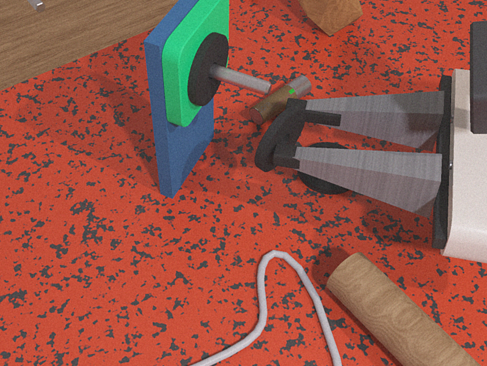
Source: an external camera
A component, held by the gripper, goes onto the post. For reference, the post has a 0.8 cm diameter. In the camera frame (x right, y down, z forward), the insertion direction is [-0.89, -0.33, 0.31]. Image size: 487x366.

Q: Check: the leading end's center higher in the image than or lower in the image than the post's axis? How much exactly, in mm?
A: 23.5 mm lower

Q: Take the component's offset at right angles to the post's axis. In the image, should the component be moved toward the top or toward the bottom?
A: Top

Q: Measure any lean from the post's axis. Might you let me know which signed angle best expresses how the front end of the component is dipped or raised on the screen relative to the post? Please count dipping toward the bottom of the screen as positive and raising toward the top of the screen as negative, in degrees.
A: -13°

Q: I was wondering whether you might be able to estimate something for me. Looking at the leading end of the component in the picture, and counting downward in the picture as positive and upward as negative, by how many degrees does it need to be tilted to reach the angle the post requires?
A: +13°

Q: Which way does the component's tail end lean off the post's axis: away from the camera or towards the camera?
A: towards

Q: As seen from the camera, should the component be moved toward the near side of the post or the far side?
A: near

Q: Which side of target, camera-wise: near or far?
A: Far.
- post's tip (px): (269, 89)
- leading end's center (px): (276, 136)
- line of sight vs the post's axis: 76°
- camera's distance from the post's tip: 36.0 cm
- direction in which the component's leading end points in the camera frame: [-0.75, -0.53, 0.39]
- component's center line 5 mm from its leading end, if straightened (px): (284, 139)
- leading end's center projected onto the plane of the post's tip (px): (265, 132)
